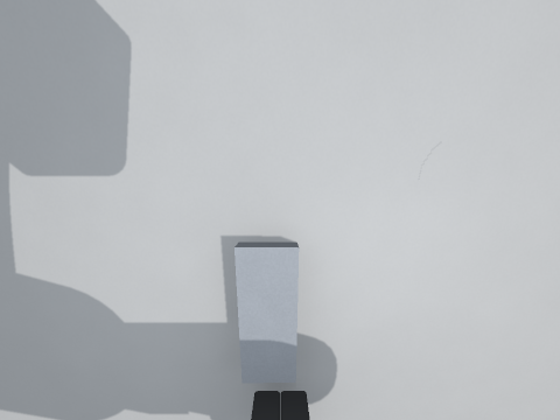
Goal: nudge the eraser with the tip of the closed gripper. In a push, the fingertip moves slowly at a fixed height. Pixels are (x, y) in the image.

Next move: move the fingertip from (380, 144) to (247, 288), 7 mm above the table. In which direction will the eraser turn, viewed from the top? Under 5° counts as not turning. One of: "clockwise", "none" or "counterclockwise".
counterclockwise
